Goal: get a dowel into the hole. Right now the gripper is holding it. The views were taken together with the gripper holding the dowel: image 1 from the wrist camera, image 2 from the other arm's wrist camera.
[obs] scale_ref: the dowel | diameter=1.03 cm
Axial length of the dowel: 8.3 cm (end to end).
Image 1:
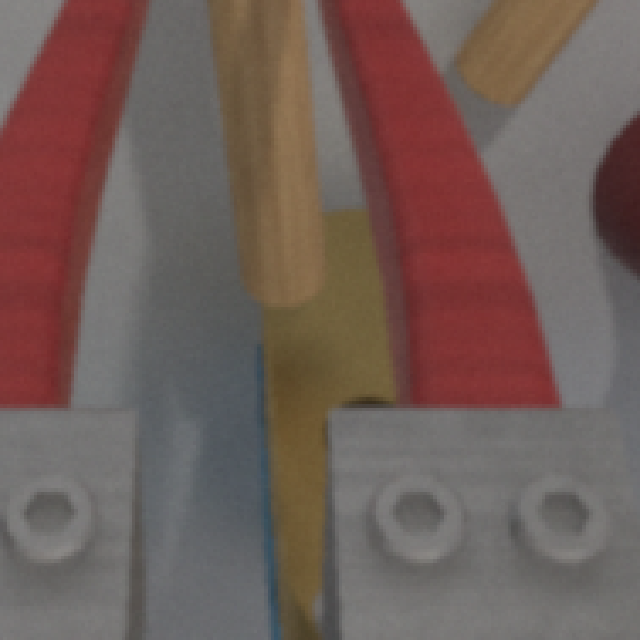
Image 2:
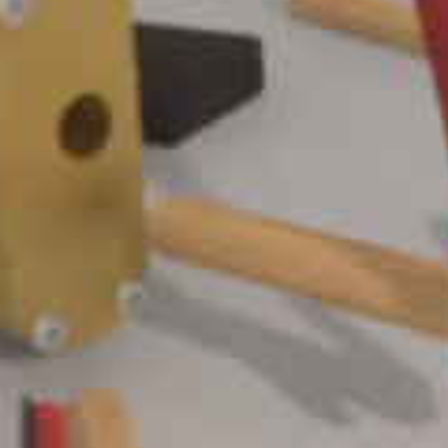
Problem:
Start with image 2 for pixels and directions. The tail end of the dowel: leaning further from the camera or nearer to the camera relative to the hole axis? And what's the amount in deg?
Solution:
further, 0.8°
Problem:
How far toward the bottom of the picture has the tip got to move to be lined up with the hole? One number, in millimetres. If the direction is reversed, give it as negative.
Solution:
-10
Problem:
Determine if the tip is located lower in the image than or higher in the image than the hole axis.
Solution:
lower
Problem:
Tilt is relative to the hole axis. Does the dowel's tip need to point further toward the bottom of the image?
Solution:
No
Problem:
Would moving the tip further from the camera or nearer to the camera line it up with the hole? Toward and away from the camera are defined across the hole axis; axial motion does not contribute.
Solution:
nearer
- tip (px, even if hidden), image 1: (284, 277)
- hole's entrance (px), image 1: (370, 435)
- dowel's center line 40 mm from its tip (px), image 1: (258, 26)
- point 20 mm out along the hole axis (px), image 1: (371, 308)
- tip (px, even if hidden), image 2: (165, 224)
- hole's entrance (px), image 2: (84, 127)
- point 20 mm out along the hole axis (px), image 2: (166, 157)
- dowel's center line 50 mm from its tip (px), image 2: (409, 291)
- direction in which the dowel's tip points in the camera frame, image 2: [-0.60, -0.28, 0.75]
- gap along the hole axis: 8 mm
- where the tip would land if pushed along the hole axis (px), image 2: (134, 211)
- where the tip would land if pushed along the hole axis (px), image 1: (285, 325)
